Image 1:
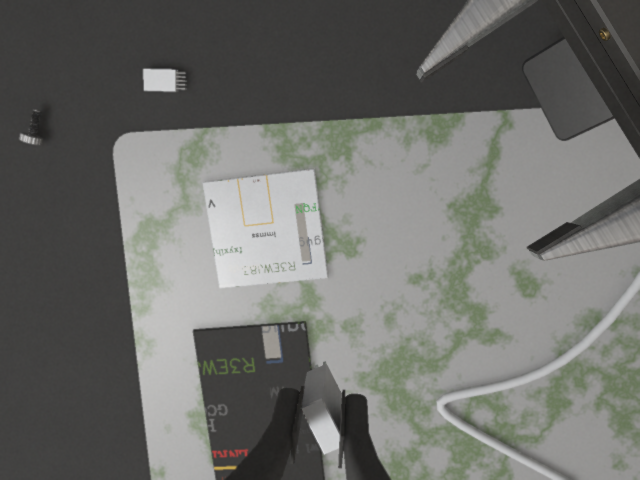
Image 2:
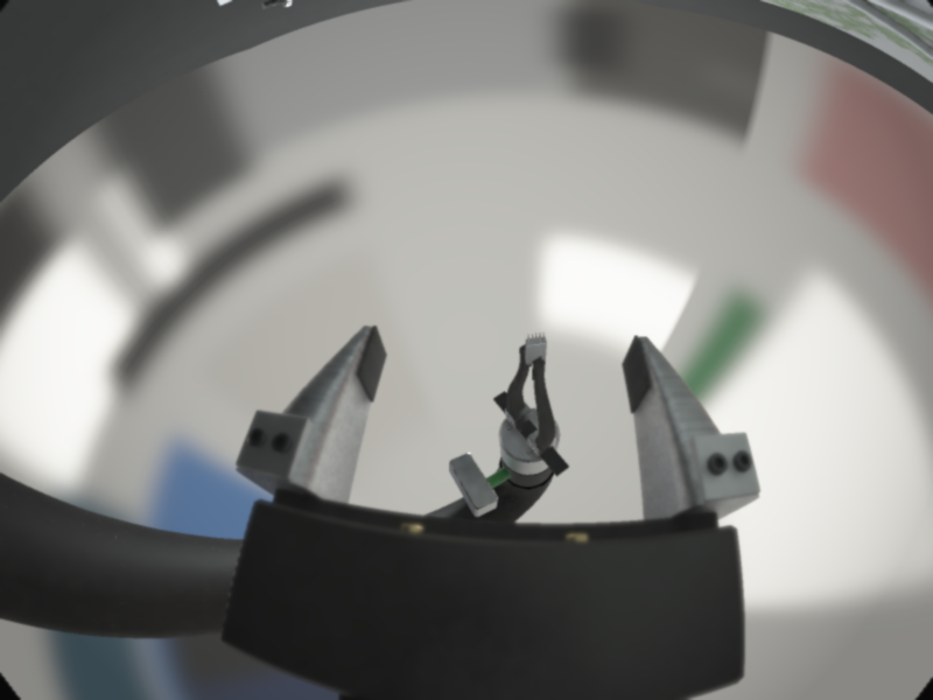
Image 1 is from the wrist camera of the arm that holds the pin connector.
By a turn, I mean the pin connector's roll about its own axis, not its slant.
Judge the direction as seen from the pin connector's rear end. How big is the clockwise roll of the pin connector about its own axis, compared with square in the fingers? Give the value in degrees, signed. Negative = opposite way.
-30
